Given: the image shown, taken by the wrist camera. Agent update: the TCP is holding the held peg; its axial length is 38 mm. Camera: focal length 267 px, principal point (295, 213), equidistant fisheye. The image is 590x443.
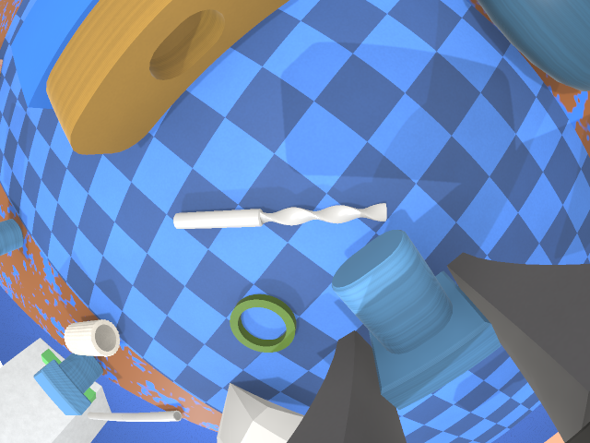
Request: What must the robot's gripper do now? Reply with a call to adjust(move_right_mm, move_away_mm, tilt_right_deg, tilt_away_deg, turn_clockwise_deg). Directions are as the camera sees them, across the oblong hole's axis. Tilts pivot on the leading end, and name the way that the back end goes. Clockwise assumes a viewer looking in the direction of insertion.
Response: adjust(0.3, 0.3, 0, 0, 0)
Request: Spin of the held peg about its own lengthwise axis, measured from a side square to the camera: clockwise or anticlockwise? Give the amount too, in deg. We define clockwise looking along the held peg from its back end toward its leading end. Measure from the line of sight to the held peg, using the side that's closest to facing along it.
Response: Anticlockwise, 7°
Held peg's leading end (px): (366, 257)
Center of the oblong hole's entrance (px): (187, 46)
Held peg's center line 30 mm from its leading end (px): (423, 332)
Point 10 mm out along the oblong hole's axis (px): (208, 68)
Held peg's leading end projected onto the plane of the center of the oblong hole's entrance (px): (186, 46)
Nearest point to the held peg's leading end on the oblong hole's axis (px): (366, 256)
